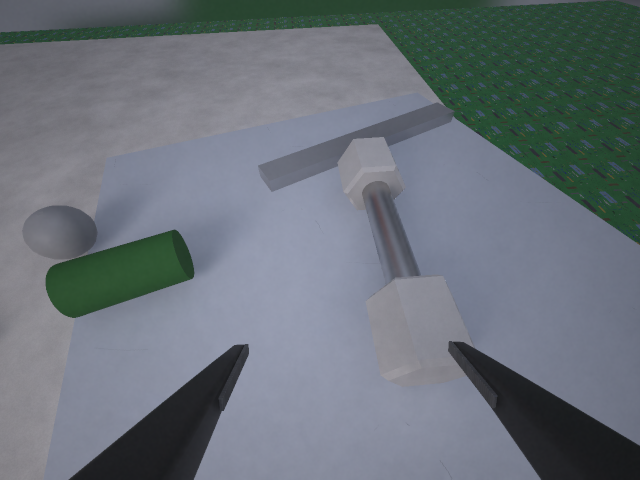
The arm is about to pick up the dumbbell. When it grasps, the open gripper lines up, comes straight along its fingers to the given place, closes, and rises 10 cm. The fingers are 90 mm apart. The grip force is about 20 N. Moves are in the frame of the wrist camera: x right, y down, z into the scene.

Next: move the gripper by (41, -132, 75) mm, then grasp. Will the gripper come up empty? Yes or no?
Yes

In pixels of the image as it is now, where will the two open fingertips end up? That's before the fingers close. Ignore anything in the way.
(331, 127) and (454, 124)

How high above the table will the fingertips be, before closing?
82 mm

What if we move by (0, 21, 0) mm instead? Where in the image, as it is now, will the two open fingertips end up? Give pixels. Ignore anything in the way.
(249, 394) and (448, 391)

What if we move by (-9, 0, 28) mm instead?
(246, 328) and (407, 325)

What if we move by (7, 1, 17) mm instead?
(270, 337) and (445, 335)

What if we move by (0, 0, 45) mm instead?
(268, 319) and (413, 317)
